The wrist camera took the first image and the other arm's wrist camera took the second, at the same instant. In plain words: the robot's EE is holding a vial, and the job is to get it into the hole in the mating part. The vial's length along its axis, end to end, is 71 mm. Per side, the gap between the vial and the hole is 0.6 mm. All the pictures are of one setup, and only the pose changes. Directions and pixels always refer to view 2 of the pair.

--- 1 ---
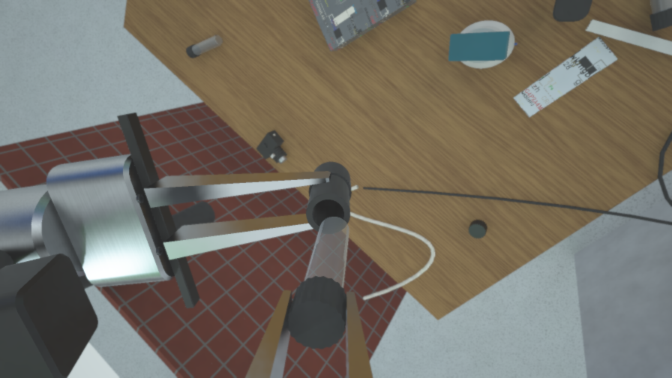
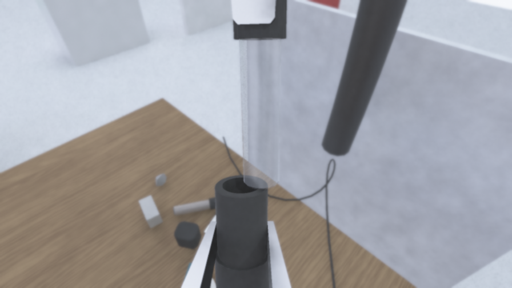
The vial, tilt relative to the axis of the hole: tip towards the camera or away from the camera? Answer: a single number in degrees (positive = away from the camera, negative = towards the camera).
4
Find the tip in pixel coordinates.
(261,181)

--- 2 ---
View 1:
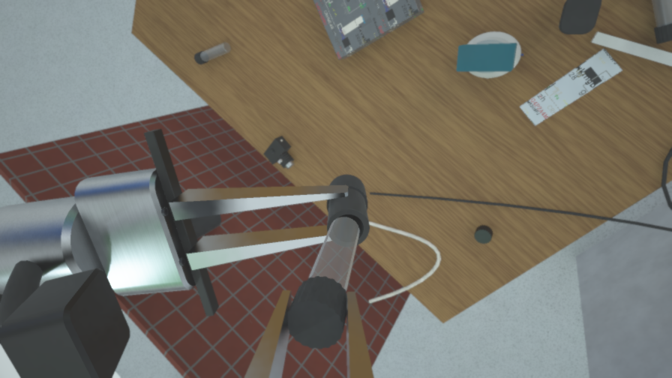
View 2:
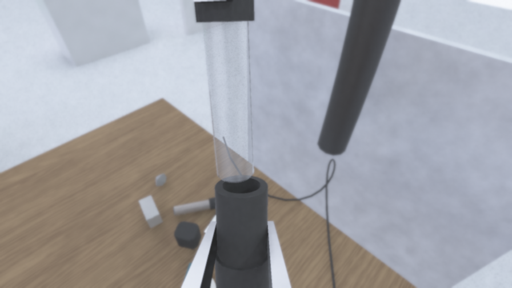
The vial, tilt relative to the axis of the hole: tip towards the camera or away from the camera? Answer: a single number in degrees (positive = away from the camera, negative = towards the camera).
8
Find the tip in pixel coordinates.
(235,173)

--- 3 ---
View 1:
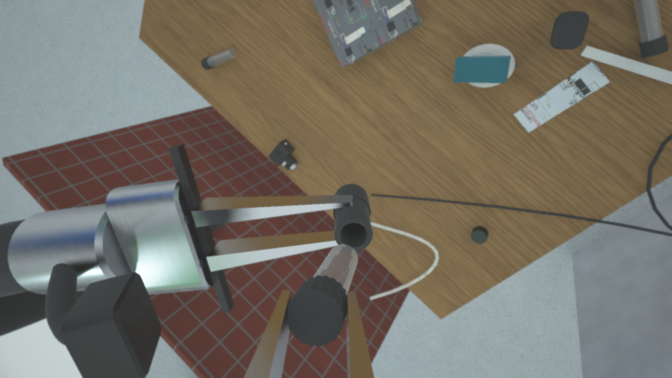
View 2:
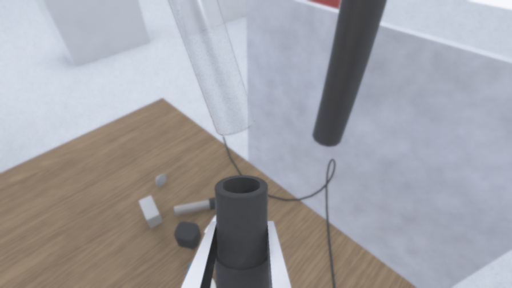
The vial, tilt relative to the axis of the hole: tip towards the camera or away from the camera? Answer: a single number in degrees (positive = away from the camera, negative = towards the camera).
5
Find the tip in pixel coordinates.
(236,128)

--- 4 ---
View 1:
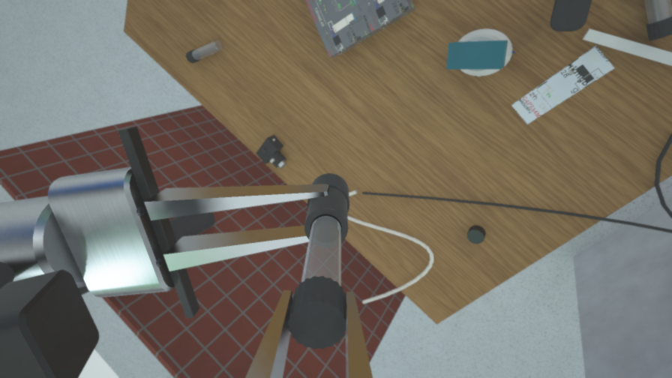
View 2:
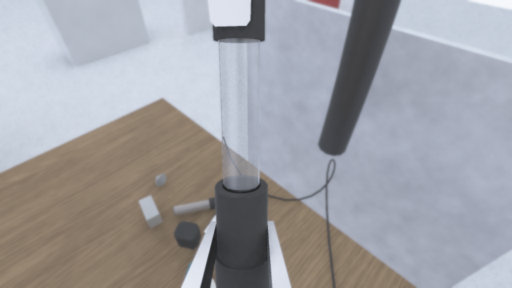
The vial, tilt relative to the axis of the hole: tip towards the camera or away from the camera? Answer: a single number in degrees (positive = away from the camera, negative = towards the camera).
0
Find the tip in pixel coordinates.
(241,184)

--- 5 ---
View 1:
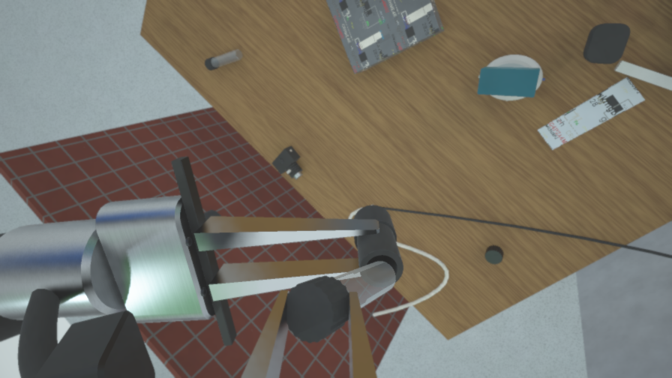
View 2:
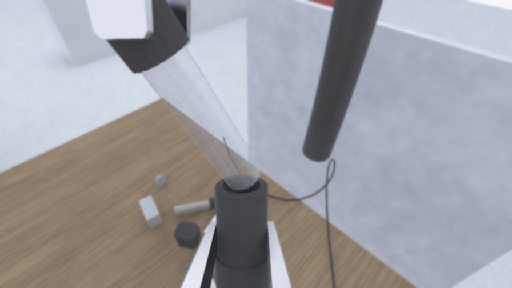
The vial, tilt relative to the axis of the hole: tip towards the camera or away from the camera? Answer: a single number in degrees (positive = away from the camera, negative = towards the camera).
24
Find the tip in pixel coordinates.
(244,176)

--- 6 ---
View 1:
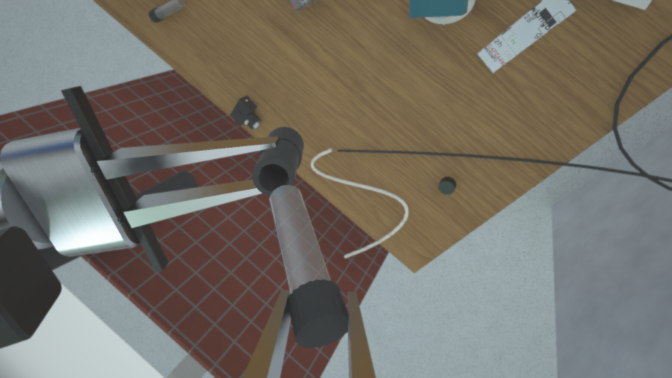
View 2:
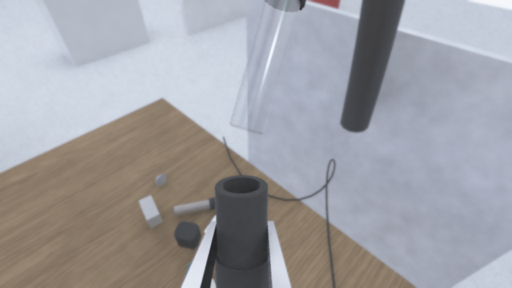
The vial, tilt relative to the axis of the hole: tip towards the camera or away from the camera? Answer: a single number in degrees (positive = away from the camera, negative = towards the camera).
-12
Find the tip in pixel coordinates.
(245,130)
